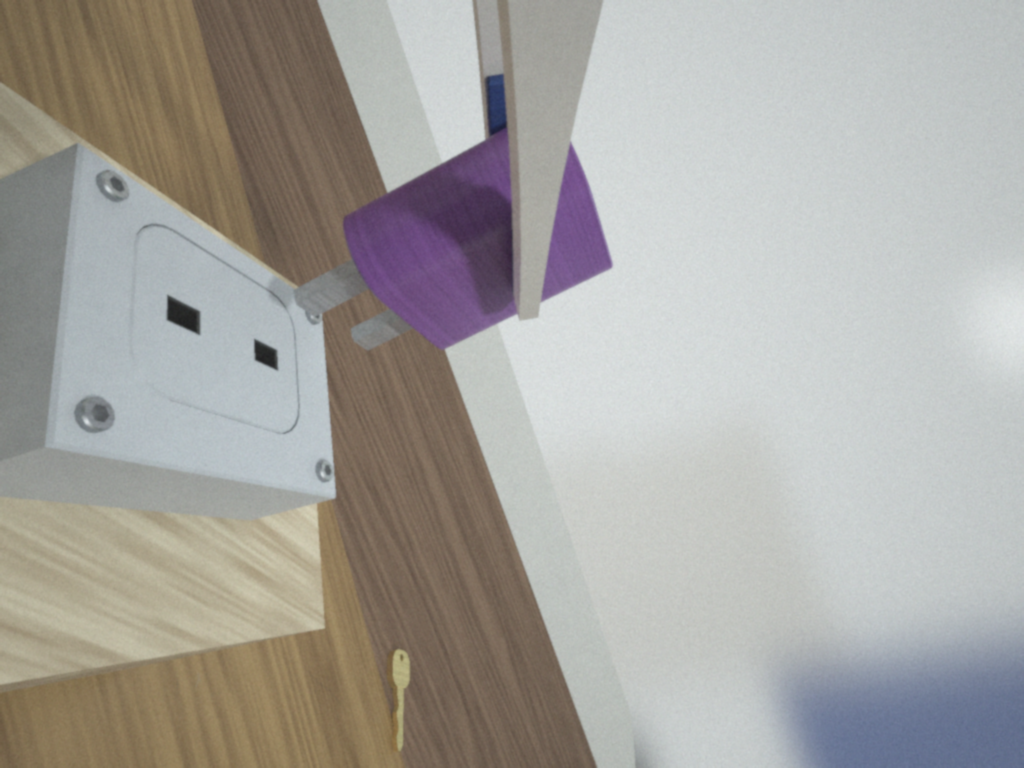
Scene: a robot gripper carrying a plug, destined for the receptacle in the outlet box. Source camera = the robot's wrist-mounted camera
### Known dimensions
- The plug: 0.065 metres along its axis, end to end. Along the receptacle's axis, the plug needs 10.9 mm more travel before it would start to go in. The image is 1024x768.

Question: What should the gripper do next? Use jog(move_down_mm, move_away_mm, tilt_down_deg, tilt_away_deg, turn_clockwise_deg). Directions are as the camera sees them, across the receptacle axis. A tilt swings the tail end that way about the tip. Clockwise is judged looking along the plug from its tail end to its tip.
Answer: jog(-4.5, -21.7, 8, -5, 0)
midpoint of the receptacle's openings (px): (228, 337)
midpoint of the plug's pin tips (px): (332, 323)
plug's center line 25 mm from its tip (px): (425, 276)
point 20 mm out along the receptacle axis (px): (314, 307)
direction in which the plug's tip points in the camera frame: [-0.89, 0.42, 0.16]
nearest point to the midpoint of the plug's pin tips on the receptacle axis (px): (274, 320)
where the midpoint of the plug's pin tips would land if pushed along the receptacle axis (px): (292, 337)
